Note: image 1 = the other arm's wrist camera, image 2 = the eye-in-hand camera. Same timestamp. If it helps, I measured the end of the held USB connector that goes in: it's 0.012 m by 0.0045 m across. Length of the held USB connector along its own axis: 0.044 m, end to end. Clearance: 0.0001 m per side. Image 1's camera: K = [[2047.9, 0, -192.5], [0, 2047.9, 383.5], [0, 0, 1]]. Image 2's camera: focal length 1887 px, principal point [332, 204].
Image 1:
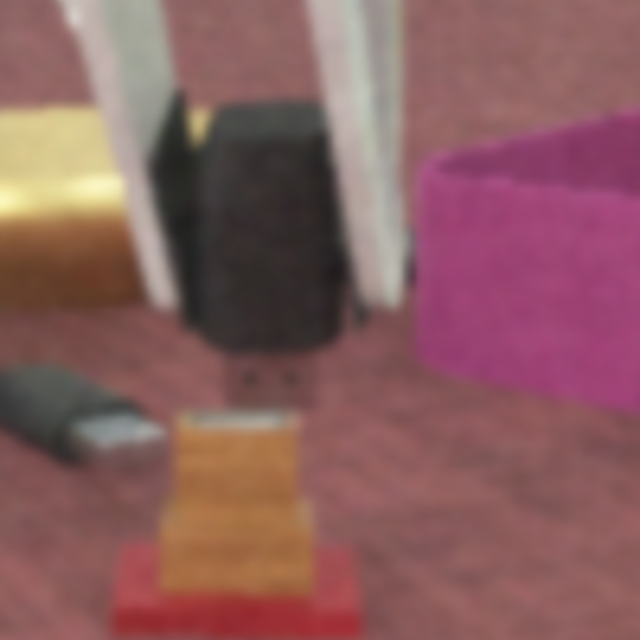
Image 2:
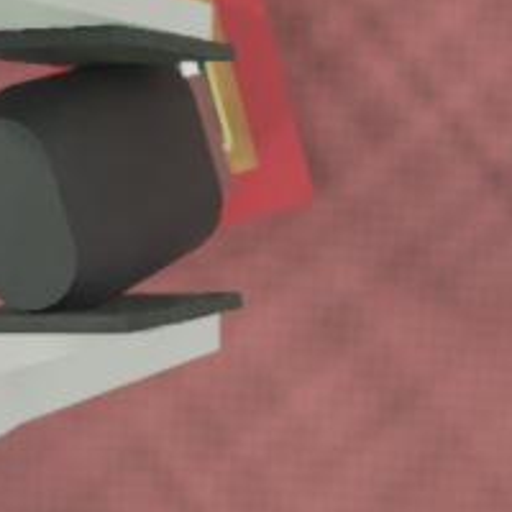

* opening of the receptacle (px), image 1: [235, 419]
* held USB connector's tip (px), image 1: [269, 401]
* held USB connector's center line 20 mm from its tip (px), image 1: [269, 281]
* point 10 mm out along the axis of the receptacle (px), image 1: [235, 347]
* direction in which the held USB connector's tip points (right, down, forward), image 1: [0.14, 0.77, 0.62]
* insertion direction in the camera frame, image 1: [0.06, 0.96, 0.26]
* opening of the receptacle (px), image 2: [187, 92]
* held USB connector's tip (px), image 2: [199, 136]
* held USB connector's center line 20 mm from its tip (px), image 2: [126, 166]
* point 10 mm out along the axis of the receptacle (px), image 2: [195, 92]
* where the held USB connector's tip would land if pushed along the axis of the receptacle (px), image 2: [197, 135]
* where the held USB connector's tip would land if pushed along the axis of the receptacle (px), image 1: [269, 420]
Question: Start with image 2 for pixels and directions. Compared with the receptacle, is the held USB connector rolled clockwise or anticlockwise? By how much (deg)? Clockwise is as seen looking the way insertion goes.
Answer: 1° anticlockwise
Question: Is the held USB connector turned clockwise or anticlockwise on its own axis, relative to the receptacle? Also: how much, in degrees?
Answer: 1° anticlockwise
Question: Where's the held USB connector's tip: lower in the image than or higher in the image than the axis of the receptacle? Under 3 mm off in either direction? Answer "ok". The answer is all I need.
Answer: lower
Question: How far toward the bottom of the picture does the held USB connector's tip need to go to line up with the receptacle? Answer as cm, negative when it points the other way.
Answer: -0.43
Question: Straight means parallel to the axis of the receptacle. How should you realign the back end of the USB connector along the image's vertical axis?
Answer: Tilt it up
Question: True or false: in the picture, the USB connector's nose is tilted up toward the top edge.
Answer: True
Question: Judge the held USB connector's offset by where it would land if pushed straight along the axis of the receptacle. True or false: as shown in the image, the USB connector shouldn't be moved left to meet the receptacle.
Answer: False
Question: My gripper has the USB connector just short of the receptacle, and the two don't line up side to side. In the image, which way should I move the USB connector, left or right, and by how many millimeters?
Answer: Left, 0.9 mm
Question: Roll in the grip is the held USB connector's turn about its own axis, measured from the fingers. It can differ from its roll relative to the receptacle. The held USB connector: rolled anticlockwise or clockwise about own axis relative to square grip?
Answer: anticlockwise
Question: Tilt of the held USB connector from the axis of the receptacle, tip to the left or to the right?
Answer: right
